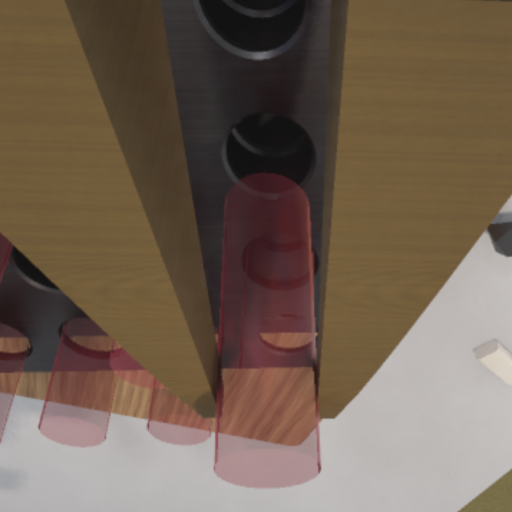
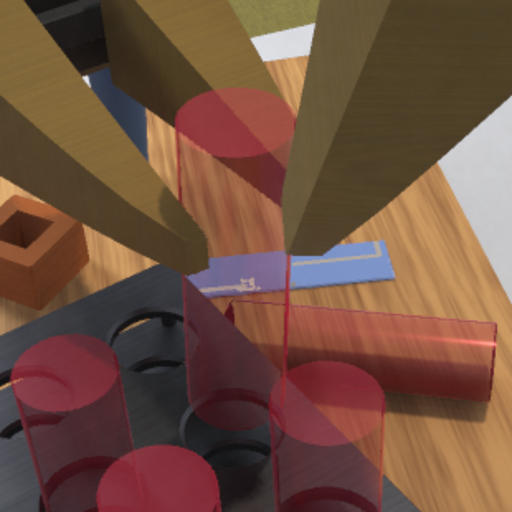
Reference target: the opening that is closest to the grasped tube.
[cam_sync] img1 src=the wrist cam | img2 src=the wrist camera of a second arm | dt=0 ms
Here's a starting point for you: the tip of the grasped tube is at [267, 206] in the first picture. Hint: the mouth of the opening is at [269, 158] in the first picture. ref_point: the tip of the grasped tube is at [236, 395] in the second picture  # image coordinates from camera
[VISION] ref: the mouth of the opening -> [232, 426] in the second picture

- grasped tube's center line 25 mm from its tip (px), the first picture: [267, 271]
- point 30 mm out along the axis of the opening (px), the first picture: [265, 226]
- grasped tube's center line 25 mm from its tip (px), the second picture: [236, 326]
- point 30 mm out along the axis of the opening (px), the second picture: [225, 346]
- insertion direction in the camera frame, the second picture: [0.10, 0.75, 0.66]
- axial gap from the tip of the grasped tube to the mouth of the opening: 16.2 mm
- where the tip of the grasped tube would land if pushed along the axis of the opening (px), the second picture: [239, 437]
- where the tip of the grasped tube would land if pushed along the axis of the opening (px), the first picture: [269, 171]
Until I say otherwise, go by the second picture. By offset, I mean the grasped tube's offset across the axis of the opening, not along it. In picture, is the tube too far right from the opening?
Yes
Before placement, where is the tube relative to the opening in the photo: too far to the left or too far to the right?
It's too far to the right.
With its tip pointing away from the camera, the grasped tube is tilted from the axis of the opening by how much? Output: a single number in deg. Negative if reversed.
2
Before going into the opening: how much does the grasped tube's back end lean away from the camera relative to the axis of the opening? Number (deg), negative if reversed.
-2
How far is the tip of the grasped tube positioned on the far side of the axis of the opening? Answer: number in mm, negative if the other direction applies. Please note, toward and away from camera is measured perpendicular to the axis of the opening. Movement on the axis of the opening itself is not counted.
-4.0
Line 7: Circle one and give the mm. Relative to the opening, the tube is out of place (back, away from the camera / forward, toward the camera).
Forward, toward the camera, 4.0 mm
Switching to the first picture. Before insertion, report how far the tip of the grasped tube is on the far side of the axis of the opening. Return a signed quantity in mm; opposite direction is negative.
4.3
